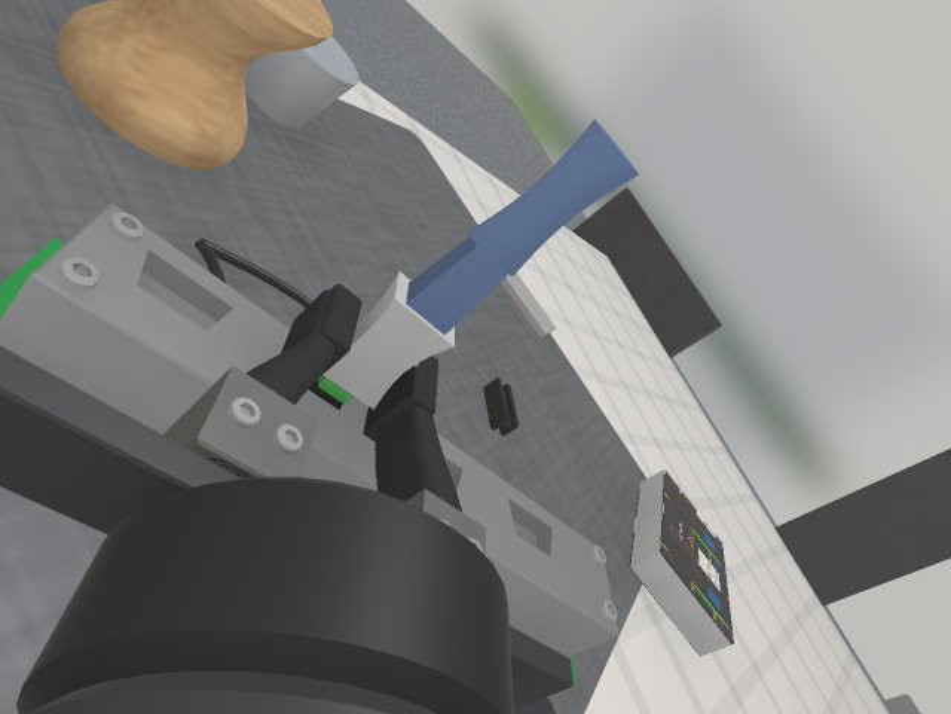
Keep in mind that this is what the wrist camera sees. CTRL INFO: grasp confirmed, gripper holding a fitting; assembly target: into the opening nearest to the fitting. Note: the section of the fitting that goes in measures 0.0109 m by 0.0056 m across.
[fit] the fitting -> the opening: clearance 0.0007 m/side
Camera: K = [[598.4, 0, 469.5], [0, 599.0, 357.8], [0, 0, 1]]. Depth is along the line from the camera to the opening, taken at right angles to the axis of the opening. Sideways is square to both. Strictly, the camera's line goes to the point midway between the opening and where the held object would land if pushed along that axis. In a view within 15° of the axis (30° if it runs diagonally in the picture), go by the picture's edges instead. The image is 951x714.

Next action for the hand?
It's lined up and straight, so slide it straight in.
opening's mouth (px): (326, 390)
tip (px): (332, 388)
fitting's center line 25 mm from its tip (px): (400, 330)
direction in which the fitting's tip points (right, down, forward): [-0.72, 0.55, 0.43]
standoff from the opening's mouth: 1.6 mm
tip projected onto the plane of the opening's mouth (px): (328, 391)
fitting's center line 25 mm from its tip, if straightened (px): (400, 330)
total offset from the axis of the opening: 0.6 mm
